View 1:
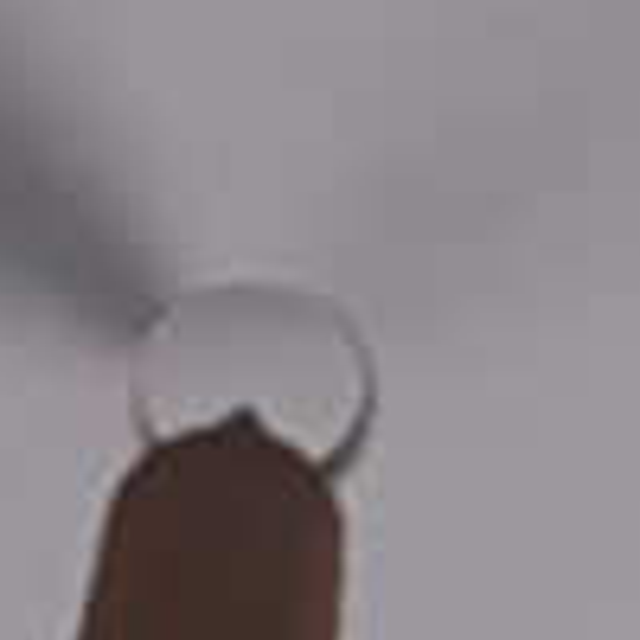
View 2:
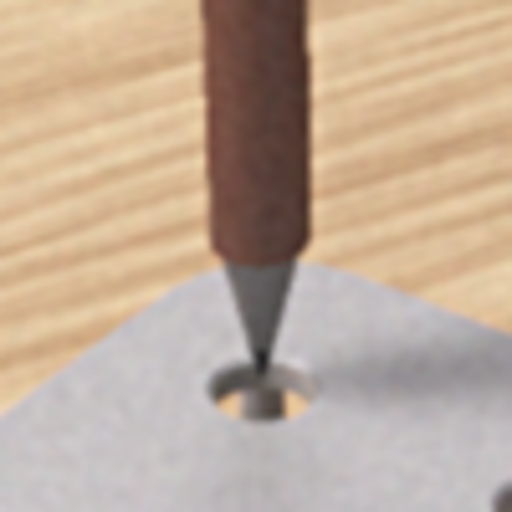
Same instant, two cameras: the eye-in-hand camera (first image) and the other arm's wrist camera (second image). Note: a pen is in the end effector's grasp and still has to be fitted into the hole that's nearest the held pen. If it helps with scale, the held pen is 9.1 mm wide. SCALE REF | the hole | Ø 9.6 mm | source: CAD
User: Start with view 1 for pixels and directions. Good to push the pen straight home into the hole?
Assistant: Yes. It's lined up and straight, so slide it straight in.

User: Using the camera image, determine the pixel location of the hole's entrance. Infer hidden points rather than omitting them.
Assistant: [246, 399]

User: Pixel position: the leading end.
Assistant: [244, 415]

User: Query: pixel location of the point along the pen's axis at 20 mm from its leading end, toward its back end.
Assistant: [216, 594]

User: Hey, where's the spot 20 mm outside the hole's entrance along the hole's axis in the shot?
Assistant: [219, 574]

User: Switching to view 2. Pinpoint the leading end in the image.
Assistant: [261, 374]

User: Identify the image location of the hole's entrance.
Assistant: [263, 387]

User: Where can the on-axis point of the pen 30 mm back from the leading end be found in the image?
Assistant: [257, 84]

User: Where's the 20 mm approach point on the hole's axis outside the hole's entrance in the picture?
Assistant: [260, 201]

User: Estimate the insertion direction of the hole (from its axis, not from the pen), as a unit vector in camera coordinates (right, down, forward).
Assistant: [0.04, 0.78, 0.63]

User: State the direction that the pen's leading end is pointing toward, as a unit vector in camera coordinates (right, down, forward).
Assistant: [0.04, 0.78, 0.63]

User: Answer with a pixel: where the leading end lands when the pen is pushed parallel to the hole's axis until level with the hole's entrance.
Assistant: [262, 386]

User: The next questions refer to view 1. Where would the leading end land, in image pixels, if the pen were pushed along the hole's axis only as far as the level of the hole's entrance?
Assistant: [245, 404]
